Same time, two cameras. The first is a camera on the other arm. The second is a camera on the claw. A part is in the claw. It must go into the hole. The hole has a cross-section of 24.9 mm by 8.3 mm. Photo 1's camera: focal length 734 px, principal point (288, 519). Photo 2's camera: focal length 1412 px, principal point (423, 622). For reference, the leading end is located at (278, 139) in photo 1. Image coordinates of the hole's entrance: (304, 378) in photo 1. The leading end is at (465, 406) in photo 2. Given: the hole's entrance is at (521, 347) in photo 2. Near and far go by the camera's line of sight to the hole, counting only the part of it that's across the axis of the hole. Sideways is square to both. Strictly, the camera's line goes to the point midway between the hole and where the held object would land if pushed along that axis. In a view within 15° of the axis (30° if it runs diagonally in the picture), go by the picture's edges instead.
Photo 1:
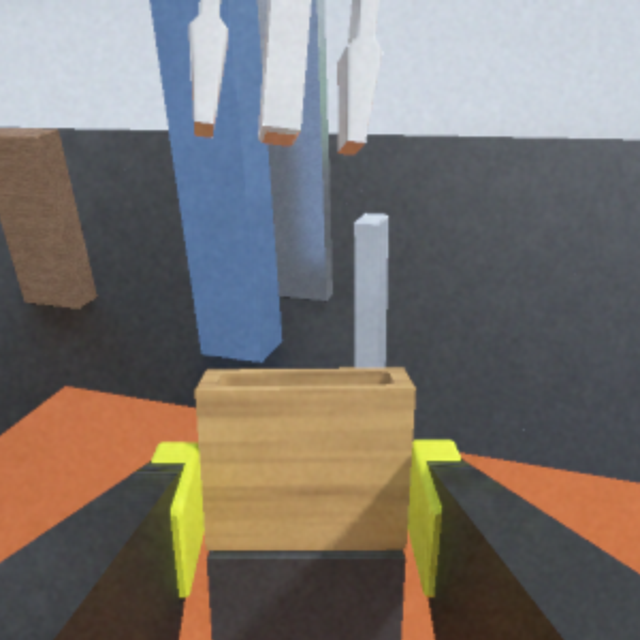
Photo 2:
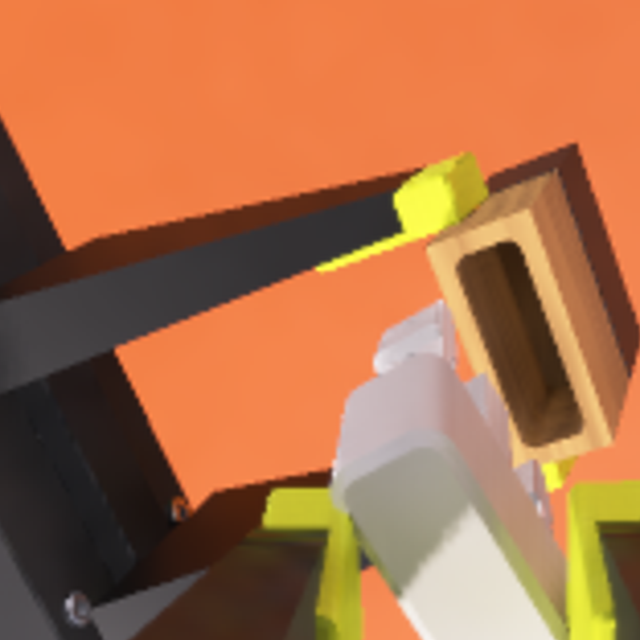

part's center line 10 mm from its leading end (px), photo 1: (284, 50)
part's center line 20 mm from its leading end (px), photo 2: (468, 487)

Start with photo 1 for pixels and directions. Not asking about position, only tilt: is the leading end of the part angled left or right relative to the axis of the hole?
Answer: left

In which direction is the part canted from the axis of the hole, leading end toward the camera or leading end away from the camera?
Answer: toward

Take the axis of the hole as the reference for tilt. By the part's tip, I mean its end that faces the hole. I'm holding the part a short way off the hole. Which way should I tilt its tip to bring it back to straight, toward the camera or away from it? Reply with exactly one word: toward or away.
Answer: away
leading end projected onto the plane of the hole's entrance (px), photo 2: (513, 322)

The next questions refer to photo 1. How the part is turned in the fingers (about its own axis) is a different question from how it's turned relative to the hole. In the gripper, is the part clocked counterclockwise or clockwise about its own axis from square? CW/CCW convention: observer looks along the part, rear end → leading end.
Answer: counterclockwise
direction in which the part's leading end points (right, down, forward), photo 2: [0.02, -0.49, 0.87]

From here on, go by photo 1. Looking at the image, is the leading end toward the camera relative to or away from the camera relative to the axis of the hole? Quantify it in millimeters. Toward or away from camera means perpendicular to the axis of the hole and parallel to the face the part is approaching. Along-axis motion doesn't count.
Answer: 0 mm
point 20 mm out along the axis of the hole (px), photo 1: (304, 228)

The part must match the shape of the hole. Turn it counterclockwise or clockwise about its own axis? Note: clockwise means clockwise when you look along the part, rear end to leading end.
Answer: clockwise
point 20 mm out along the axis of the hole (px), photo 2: (492, 401)
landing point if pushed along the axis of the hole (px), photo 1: (282, 378)

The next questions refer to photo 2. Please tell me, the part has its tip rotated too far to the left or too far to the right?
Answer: Too far to the left.

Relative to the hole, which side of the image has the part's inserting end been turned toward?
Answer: Left
